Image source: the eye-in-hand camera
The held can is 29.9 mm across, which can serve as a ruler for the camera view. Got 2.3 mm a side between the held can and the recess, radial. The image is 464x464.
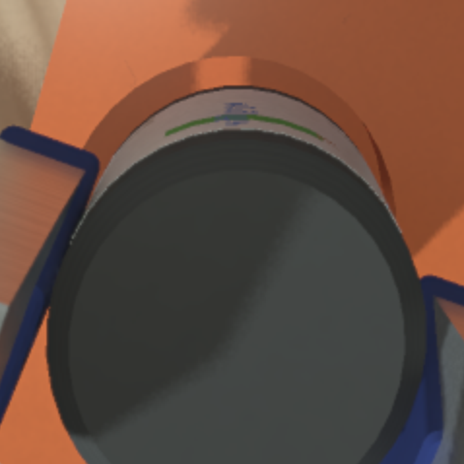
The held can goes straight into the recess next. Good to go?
Yes. It's lined up and straight, so push it straight in.

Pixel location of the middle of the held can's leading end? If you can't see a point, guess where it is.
(237, 230)

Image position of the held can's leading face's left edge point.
(110, 232)

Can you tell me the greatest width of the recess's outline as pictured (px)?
346 px

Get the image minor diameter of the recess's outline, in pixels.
331 px

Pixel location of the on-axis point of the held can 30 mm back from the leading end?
(237, 321)

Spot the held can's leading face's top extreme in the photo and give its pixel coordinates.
(237, 102)

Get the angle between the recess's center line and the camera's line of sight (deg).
14°

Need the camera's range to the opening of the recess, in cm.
14.9 cm

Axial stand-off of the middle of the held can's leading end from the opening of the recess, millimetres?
Can't tell exactly when looking along the axis: about 0 to 9 mm. A look from the side would help.

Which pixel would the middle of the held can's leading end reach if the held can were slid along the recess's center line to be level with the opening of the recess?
(236, 229)
